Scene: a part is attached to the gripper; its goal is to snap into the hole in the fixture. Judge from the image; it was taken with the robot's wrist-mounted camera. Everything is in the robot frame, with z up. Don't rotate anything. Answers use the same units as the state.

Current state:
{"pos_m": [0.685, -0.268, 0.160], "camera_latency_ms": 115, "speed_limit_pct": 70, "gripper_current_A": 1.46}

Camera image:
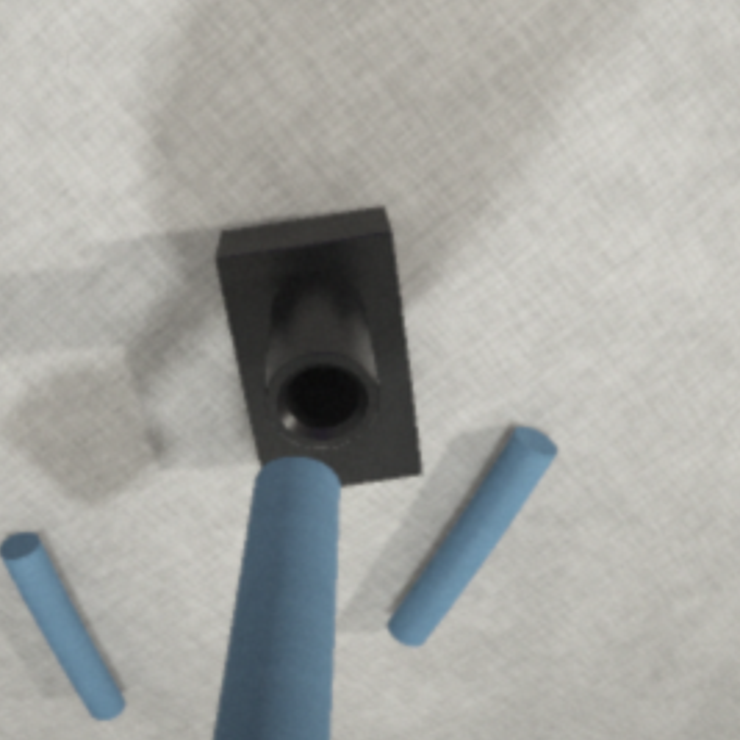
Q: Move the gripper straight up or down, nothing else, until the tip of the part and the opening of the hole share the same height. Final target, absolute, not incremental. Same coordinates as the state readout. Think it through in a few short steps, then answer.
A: Now at [0.685, -0.268, 0.160]
Move by [0.000, 0.000, -0.030]
x: 0.685 + 0.000 = 0.685
y: -0.268 + 0.000 = -0.268
z: 0.160 - 0.030 = 0.130
So: [0.685, -0.268, 0.130]
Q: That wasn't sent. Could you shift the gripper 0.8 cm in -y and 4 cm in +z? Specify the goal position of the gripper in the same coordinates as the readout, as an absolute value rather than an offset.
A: [0.685, -0.276, 0.200]
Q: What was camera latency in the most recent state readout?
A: 115 ms
